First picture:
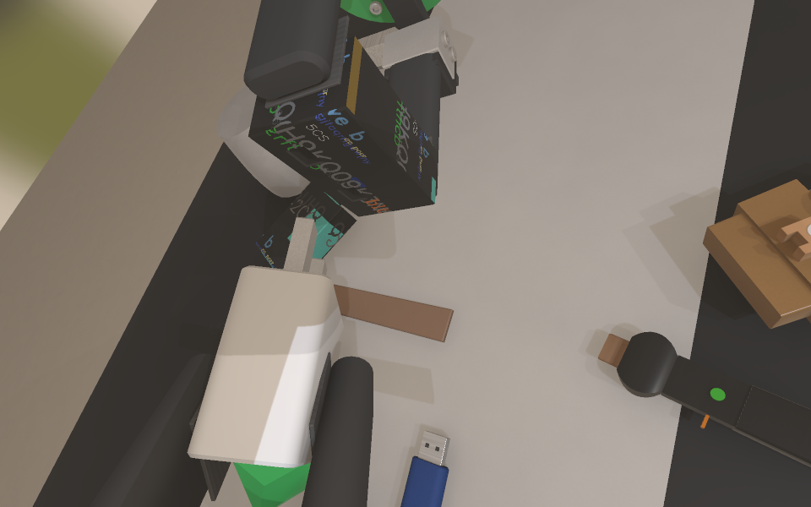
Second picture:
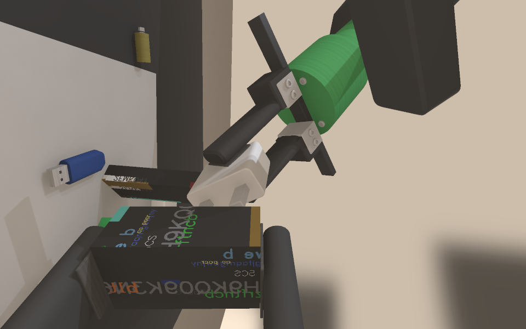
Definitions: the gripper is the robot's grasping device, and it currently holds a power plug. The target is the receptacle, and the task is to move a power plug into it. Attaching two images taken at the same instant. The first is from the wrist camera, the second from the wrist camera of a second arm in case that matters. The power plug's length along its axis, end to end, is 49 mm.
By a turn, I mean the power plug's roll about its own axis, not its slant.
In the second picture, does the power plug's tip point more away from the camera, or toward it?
Toward
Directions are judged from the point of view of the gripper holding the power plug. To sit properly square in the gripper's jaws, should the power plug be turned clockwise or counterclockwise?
Counterclockwise
